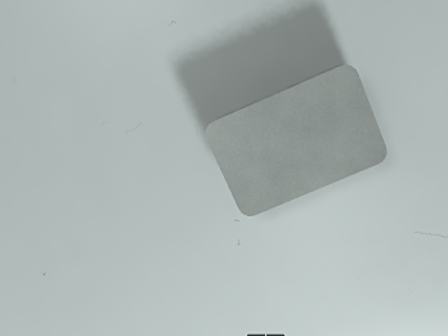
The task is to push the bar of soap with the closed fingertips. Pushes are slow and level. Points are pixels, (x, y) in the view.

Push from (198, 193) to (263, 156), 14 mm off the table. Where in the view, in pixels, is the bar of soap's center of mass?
(295, 139)

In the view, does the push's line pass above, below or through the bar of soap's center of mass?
Through it

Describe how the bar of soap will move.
It slides along with almost no turn.
